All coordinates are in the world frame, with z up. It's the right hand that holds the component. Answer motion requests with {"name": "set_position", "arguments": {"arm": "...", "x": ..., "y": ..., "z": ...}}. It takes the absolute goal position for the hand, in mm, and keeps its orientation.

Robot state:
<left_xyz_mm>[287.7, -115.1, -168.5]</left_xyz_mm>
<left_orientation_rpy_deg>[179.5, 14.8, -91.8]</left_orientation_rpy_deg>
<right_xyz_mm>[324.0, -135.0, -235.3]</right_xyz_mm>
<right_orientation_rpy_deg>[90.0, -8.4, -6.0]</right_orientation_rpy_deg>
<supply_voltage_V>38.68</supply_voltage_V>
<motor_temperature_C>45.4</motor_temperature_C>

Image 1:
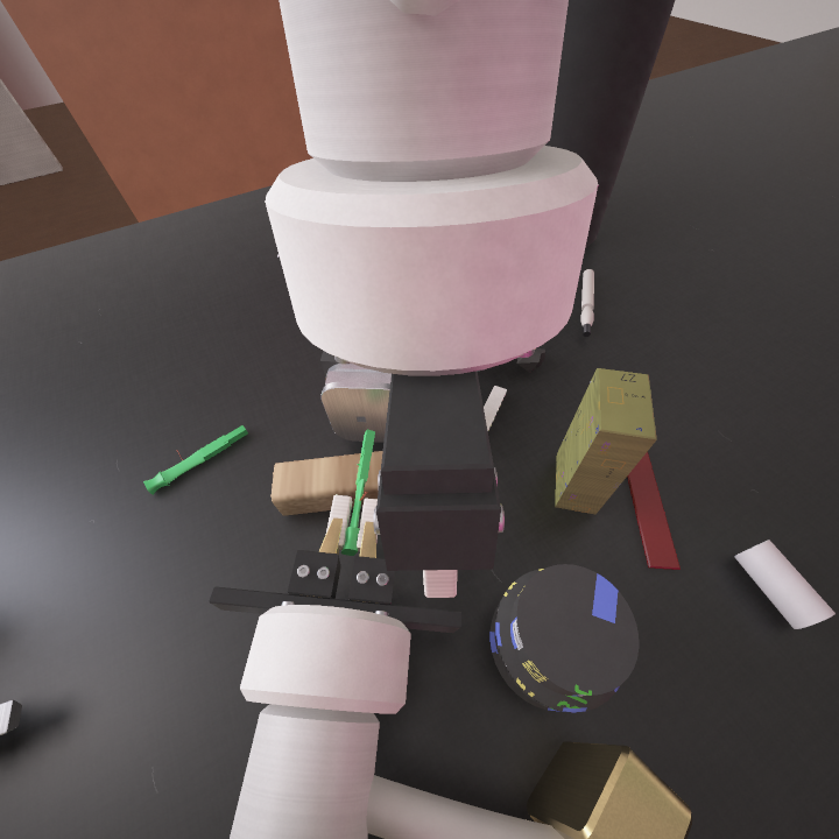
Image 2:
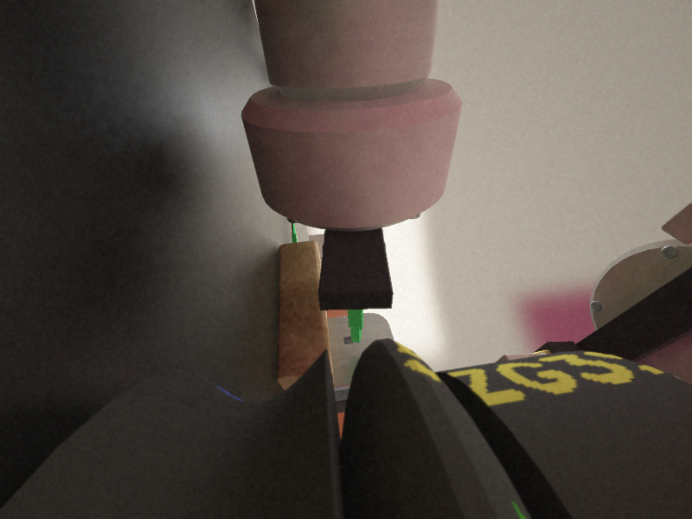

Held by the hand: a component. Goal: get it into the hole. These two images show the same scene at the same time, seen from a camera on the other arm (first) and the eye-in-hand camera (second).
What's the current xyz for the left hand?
[287.7, -115.1, -168.5]
